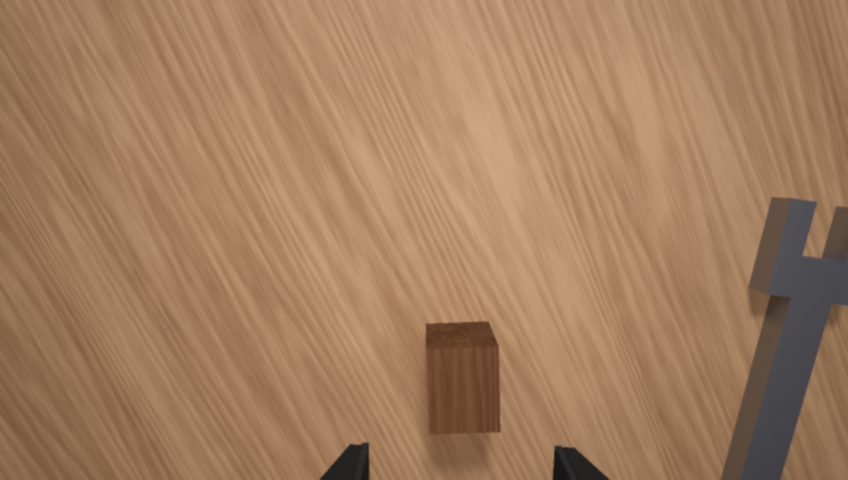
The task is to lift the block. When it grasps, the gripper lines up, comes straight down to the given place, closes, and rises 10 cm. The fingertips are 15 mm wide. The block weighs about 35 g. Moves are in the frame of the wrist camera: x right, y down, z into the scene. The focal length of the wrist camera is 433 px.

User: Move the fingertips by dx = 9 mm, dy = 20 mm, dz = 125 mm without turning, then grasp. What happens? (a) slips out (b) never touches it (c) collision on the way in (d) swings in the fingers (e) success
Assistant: e

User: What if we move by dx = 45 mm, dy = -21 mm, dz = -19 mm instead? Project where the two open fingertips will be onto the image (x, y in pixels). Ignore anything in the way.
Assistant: [549, 417] and [767, 420]

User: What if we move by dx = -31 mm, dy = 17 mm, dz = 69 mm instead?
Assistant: [318, 423] and [434, 425]

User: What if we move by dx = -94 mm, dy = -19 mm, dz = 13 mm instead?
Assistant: [71, 385] and [235, 387]
